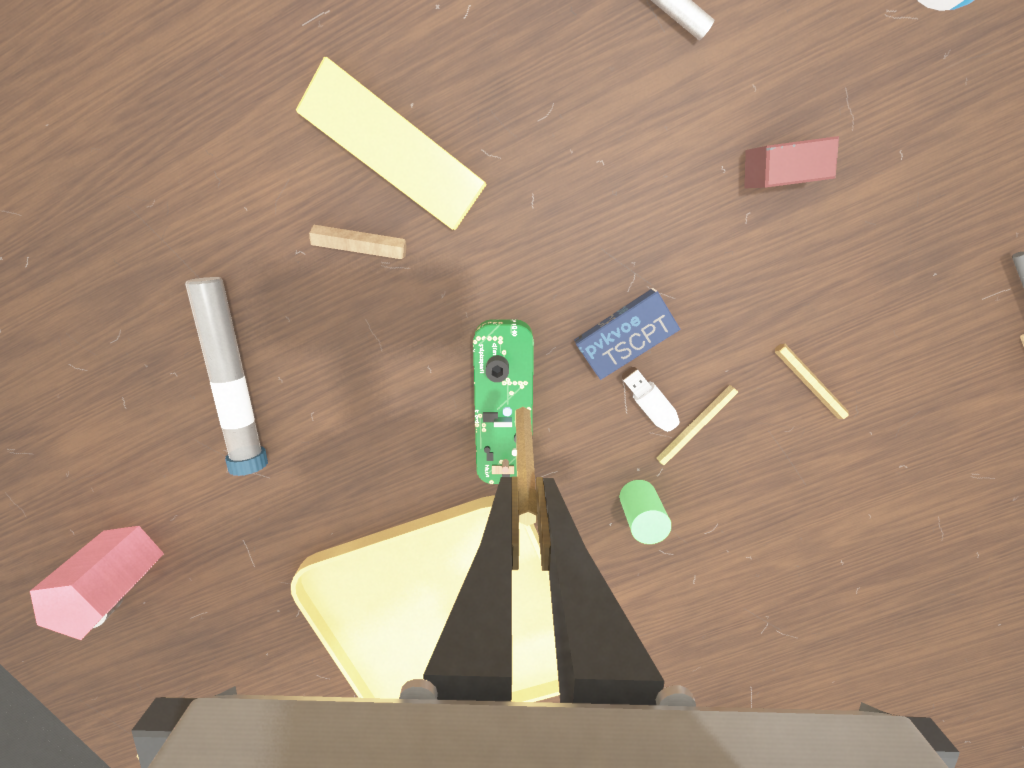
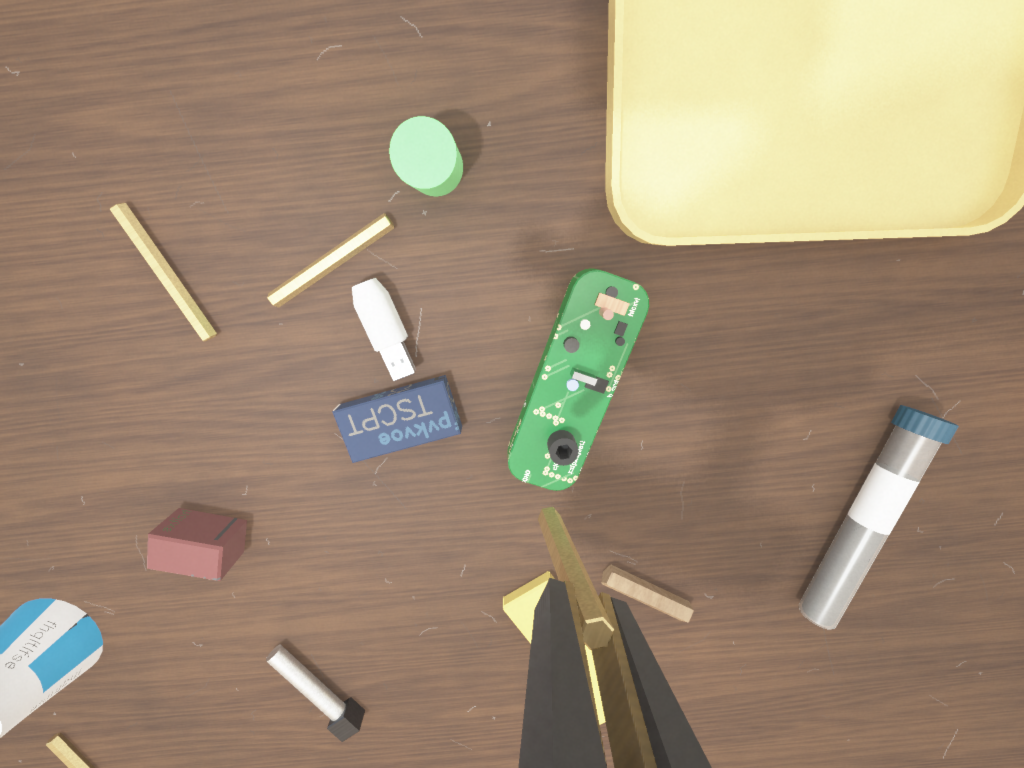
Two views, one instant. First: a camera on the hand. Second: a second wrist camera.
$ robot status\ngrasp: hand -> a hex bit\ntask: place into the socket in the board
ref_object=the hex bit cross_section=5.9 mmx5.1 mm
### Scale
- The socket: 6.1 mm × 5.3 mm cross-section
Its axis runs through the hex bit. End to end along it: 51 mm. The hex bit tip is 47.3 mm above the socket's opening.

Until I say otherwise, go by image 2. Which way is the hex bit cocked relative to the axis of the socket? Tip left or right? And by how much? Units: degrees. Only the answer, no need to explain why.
Left, 5°
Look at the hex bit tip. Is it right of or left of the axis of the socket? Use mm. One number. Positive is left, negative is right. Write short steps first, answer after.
Tip at (548, 516), socket at (564, 452)
Gap along the axis ≈ 47.3 mm
Pushed straight in, it lands at (535, 445)
Its miss has a component of 25.7 px left
Scale that way ≈ 2.86 px/mm
Offset = 25.7 / 2.86 = 9.0 mm
=> 9.0
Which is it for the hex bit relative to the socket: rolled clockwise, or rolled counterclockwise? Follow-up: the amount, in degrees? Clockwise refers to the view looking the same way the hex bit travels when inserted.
Clockwise, 1°
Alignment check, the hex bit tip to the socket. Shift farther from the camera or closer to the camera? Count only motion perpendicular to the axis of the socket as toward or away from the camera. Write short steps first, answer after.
Image 2: tip at (548, 516), socket at (564, 452)
Image 1: tip at (522, 412), socket at (497, 371)
Let g be the gap along the axis, d the offset away from image 2's camera, and s the offset to the right in image 2
s ≈ -9.0 mm
In image 2 it looks 14.7 mm out along the axis: 0.42 g + 0.91 d + 0.05 s = 14.7
In image 1 it looks 13.9 mm out along the axis: 0.32 g - 0.75 d + 0.58 s = 13.9
Solving: g = 47.4 mm, d = -5.2 mm
=> Farther
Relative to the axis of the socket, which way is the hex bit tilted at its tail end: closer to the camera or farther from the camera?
Closer
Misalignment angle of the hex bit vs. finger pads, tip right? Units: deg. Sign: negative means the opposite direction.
1
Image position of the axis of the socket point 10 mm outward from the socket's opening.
(567, 464)
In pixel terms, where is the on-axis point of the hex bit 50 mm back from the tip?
(595, 631)
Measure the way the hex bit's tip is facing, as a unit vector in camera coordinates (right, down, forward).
[-0.07, -0.10, 0.99]
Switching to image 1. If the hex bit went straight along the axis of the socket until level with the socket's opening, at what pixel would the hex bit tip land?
(520, 370)
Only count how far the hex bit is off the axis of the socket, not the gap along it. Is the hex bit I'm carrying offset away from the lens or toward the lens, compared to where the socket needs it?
It's offset toward the lens.
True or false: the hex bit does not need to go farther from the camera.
False
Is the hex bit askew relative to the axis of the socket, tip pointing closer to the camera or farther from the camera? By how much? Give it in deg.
Closer, 10°
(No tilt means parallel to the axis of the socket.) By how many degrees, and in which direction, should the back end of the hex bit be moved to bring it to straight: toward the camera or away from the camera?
10°, toward the camera
